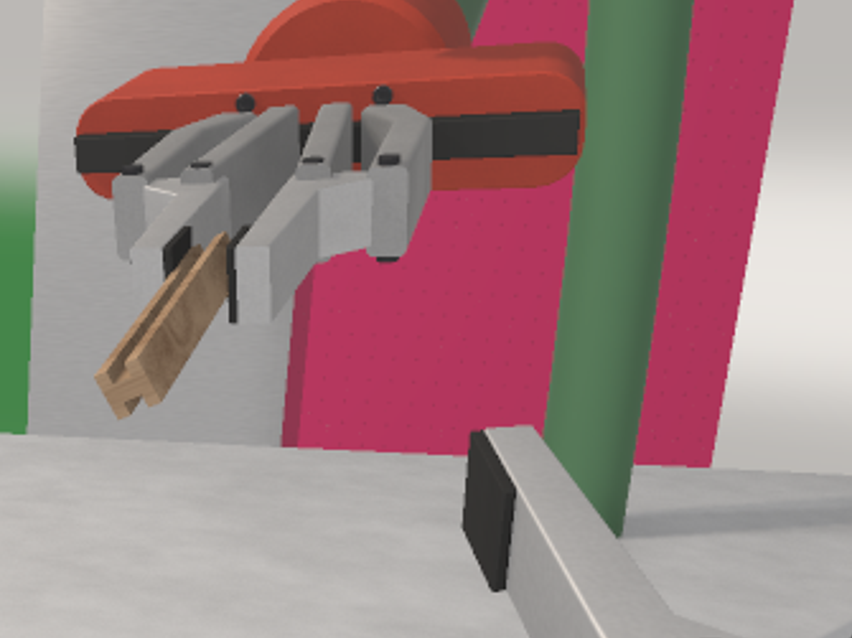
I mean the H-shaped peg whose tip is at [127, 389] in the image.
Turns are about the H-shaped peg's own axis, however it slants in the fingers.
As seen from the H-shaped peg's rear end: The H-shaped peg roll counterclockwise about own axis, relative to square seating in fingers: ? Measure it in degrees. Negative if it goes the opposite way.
-24
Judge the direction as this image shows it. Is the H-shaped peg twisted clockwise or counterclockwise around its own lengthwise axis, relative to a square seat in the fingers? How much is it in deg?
counterclockwise, 24 degrees
